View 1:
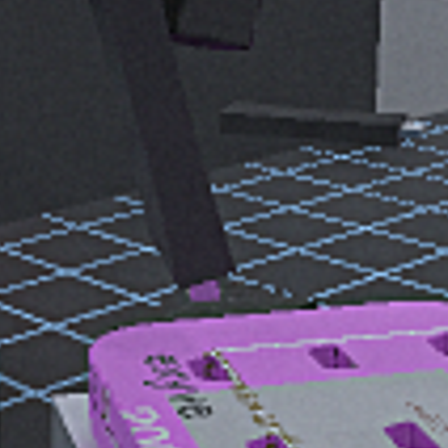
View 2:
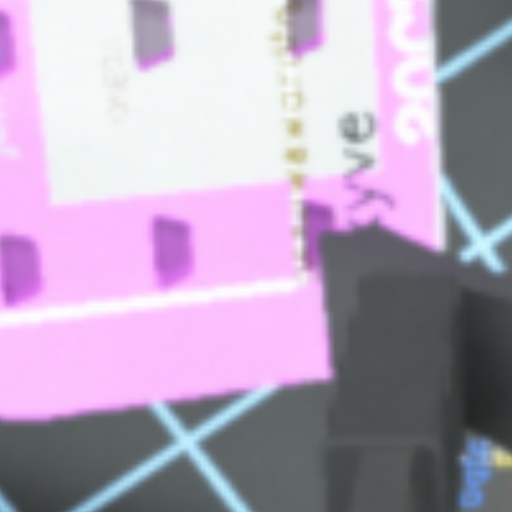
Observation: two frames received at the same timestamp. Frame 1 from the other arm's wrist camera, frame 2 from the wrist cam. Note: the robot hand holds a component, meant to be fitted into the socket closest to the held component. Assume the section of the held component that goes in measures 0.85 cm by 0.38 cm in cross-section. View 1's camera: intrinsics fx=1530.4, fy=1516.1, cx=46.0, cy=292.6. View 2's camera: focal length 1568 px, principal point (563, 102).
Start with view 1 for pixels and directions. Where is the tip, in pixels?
(200, 288)
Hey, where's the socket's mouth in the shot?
(207, 369)
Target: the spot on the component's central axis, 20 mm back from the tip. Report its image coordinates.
(167, 165)
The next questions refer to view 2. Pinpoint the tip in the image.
(333, 293)
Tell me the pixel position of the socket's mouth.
(319, 234)
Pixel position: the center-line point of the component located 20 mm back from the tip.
(407, 321)
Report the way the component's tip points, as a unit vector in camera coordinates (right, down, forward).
[-0.52, -0.04, 0.85]
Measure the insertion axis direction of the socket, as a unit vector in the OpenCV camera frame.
[-0.27, -0.24, 0.93]
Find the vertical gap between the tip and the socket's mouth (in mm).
10.6
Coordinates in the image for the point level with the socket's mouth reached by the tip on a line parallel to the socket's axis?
(322, 263)
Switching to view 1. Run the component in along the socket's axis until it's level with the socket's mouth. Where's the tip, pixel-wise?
(199, 358)
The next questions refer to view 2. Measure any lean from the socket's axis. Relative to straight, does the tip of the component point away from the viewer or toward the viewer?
away
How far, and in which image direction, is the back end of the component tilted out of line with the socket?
18.3° to the right
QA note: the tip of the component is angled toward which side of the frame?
Left
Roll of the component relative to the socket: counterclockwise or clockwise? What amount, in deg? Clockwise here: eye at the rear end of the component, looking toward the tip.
1.3 degrees clockwise
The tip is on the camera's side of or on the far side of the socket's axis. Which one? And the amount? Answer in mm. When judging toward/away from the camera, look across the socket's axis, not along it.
3.8 mm to the far side
